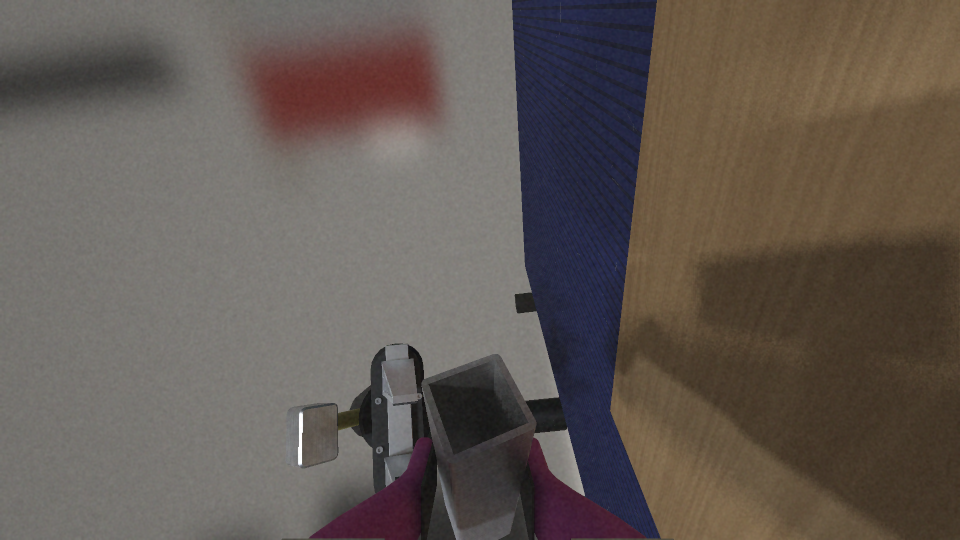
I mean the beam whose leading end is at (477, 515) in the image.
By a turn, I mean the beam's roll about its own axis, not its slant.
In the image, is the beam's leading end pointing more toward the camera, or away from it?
away

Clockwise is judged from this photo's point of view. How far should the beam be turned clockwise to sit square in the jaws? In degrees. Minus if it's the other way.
22.8
